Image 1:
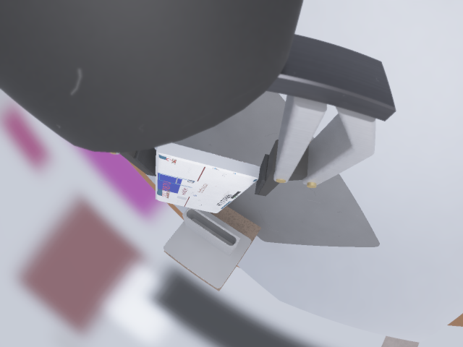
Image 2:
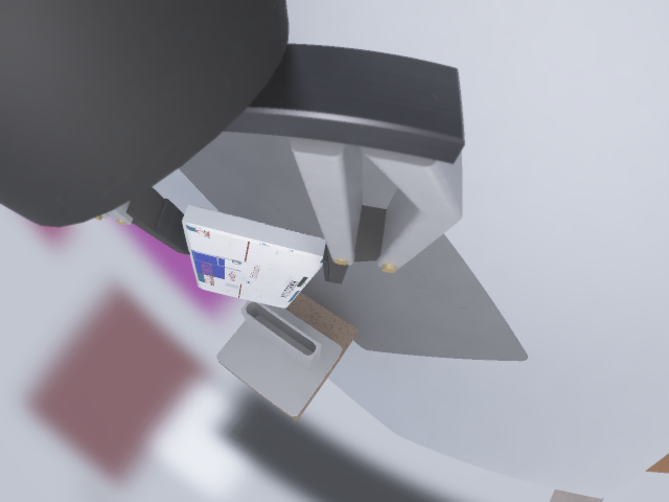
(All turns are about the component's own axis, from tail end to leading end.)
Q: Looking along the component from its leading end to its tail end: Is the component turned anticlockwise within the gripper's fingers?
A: No
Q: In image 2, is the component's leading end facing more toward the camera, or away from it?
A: Away
